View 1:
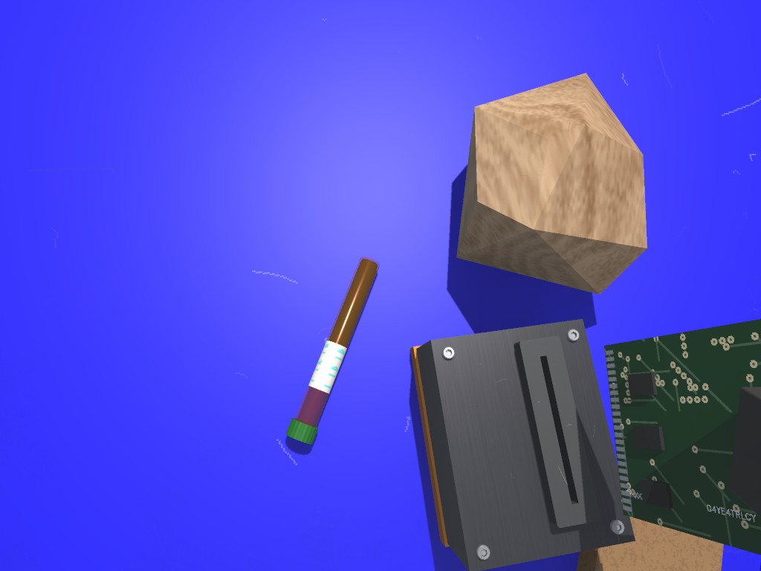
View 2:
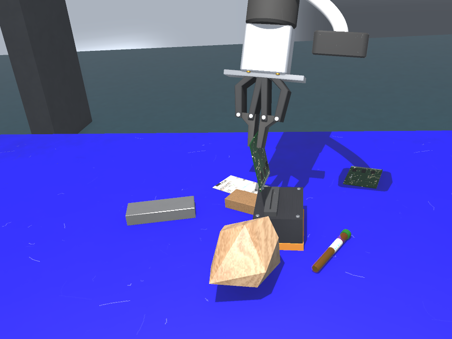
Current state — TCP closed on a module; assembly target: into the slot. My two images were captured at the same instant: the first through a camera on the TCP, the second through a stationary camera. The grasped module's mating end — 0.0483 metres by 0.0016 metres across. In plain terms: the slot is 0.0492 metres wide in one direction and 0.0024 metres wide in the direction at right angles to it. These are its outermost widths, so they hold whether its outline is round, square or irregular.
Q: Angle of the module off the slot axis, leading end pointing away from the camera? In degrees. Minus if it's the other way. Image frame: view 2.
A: -1
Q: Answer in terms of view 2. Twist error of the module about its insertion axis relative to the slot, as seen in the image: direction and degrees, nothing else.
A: clockwise 8°
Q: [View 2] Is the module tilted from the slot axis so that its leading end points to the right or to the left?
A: right
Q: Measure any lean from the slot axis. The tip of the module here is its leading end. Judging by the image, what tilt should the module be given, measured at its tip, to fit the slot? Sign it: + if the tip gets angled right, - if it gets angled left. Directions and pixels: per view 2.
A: -9°
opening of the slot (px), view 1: (558, 427)
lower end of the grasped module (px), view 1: (615, 426)
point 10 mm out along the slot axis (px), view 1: (571, 429)
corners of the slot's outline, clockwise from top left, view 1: (539, 356), (546, 355), (578, 503), (571, 504)
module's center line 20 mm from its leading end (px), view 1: (667, 429)
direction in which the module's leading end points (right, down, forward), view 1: [-0.24, 0.24, 0.94]
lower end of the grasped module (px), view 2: (265, 182)
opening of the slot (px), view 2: (271, 198)
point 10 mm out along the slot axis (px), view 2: (271, 191)
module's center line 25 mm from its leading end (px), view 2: (261, 163)
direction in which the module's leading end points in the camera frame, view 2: [0.23, 0.88, 0.40]
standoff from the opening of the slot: 23.8 mm
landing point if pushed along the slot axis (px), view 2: (266, 198)
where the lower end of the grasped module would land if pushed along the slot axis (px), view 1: (578, 422)
